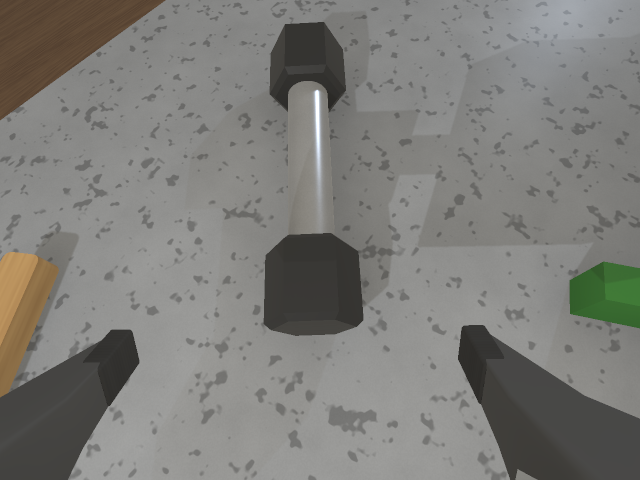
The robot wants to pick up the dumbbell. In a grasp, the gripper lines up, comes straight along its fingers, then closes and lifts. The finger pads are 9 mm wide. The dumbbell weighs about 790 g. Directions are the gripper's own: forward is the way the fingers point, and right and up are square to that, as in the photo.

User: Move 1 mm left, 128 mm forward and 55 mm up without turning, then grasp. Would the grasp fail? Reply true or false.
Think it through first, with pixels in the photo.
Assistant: Open fingertips: (222, 115) and (393, 110)
Their height above the table: 38 mm
Way in: clear.
Between the pads: nothing. They close 3 mm short of it.
Answer: true
